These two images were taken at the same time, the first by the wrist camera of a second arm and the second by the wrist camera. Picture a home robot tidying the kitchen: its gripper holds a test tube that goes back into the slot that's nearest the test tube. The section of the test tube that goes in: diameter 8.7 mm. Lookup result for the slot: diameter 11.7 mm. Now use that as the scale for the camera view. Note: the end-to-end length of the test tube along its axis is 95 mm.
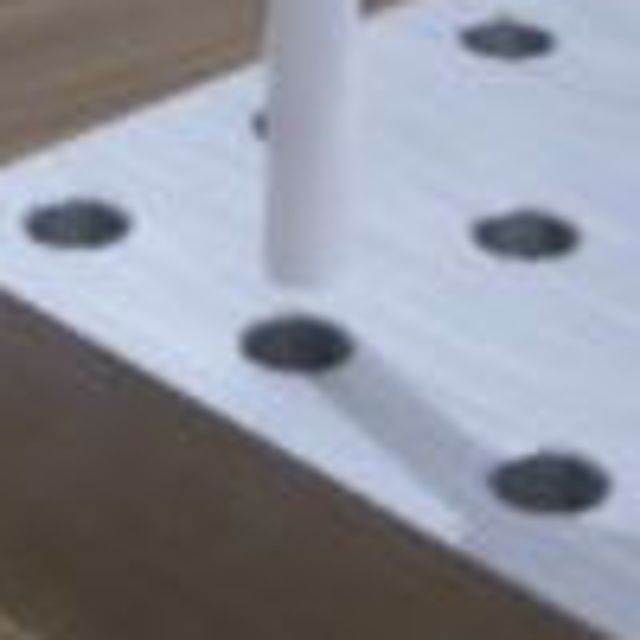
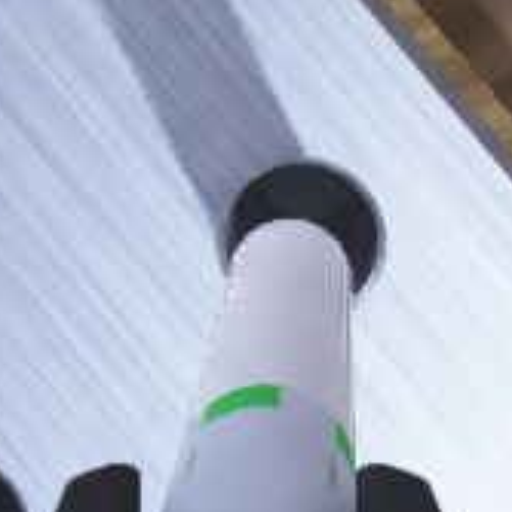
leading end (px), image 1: [305, 272]
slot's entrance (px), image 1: [298, 342]
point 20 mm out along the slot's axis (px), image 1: [305, 161]
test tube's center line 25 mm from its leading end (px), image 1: [312, 36]
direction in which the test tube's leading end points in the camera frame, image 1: [0.01, 0.73, 0.68]
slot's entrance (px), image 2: [301, 241]
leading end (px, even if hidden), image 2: [290, 277]
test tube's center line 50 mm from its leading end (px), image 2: [263, 495]
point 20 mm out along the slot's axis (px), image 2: [292, 299]
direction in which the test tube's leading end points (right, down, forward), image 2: [0.05, 0.06, 1.00]
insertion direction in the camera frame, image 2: [0.05, 0.06, 1.00]
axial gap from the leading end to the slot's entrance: 7.3 mm
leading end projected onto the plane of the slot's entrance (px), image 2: [293, 258]
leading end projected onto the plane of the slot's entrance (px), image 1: [302, 336]
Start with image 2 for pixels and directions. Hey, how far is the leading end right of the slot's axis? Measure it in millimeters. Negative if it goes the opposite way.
-0.6
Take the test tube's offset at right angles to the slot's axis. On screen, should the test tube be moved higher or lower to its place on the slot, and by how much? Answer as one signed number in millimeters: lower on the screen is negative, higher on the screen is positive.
+1.2 mm
